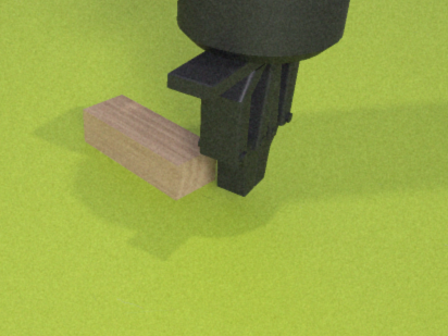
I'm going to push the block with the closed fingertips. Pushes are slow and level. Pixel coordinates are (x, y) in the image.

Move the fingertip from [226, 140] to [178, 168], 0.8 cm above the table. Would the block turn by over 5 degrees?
Yes
